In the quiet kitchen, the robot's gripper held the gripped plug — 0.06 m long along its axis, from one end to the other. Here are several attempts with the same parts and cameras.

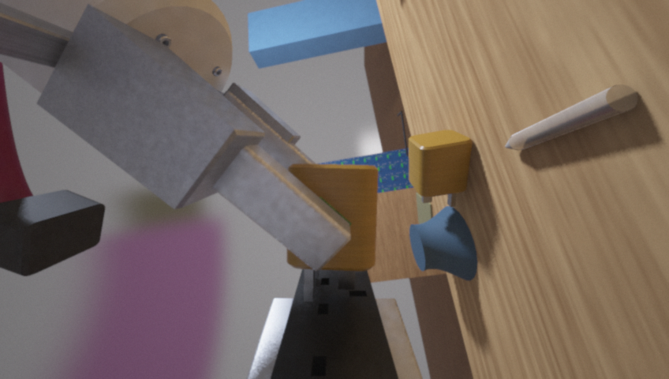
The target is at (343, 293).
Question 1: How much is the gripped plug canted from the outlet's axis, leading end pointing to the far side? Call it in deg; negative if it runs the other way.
-6
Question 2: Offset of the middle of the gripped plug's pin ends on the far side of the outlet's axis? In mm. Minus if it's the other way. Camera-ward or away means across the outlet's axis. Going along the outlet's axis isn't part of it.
-0.3
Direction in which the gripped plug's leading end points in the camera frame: [-0.02, 1.00, 0.04]

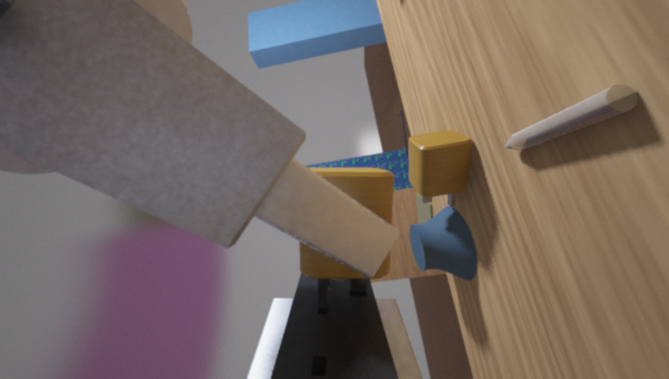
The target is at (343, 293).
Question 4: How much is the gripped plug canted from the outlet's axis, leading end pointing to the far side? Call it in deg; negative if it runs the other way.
0
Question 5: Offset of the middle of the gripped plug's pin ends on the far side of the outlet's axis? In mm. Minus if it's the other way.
0.0
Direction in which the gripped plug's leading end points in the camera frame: [0.00, 0.99, 0.14]

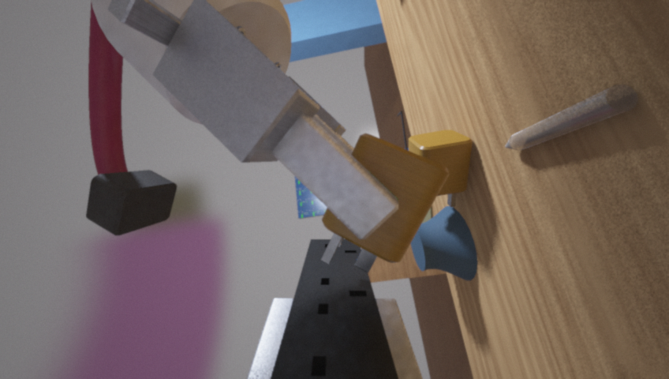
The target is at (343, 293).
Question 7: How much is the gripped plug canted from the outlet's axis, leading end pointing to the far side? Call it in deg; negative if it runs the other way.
+2
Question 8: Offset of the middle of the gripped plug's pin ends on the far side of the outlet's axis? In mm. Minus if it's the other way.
+5.1
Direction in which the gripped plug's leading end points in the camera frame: [-0.41, 0.89, 0.19]

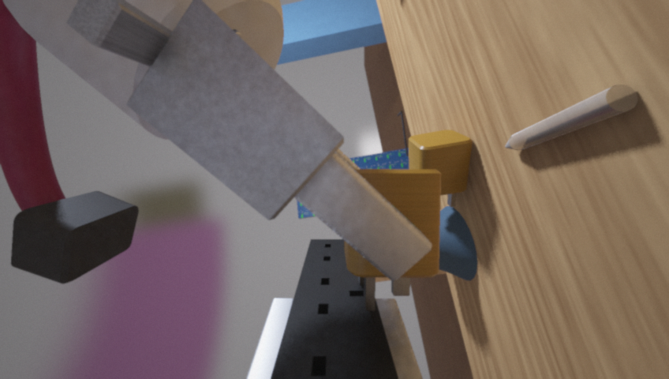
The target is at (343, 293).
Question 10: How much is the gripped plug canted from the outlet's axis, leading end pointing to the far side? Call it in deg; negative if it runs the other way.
-6
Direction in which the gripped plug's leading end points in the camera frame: [0.00, 1.00, 0.04]
